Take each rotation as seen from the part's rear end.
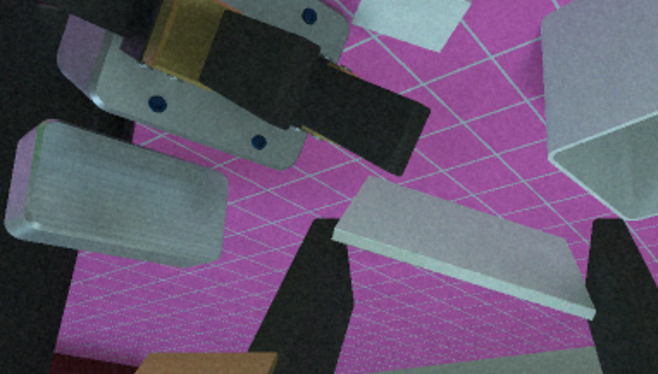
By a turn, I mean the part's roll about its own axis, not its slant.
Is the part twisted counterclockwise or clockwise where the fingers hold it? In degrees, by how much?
clockwise, 19°
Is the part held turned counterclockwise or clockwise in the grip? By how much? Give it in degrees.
clockwise, 19°
